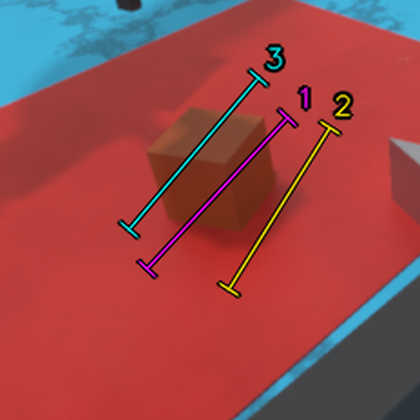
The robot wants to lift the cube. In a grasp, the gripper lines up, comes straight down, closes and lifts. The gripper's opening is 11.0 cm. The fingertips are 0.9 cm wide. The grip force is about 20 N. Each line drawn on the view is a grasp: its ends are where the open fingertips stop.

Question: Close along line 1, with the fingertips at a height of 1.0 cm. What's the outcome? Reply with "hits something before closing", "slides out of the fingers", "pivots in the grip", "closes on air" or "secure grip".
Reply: secure grip
